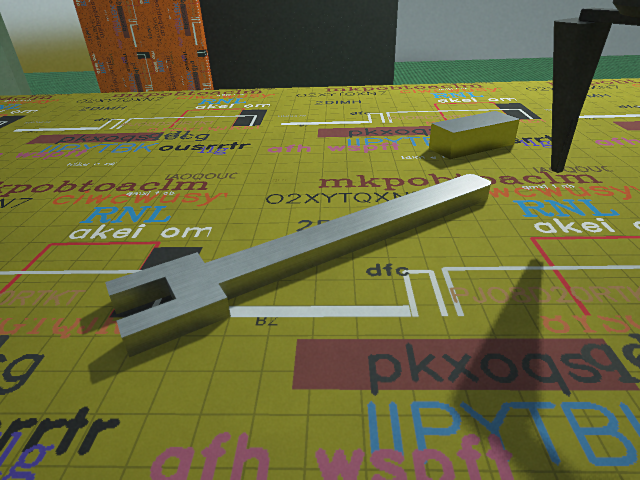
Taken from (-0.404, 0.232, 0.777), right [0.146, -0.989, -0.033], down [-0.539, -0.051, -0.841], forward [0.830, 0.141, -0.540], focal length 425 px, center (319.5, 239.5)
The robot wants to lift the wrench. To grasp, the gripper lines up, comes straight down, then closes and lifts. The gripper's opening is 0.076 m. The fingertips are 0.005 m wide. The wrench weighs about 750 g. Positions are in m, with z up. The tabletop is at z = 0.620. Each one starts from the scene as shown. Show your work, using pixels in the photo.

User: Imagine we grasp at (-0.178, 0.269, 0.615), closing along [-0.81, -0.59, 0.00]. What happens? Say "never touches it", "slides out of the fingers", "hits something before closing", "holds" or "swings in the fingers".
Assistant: Open fingertips: (297, 233) and (351, 292)
Their height above the table: -0.005 m
Way in: a finger hits the table at (299, 226).
Answer: hits something before closing

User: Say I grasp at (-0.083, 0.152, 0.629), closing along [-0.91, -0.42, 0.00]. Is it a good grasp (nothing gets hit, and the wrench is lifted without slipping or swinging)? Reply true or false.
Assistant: Open fingertips: (459, 166) and (517, 205)
Their height above the table: 0.009 m
Way in: clear.
The fingers overlap it by 0.005 m from their tips.
They only catch its edge, so the first finger pushes it aside.
Answer: false

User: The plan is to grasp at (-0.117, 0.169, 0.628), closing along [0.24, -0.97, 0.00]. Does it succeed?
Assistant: Open fingertips: (418, 208) and (519, 200)
Their height above the table: 0.008 m
Way in: a finger hits the wrench at (417, 201).
Answer: No.
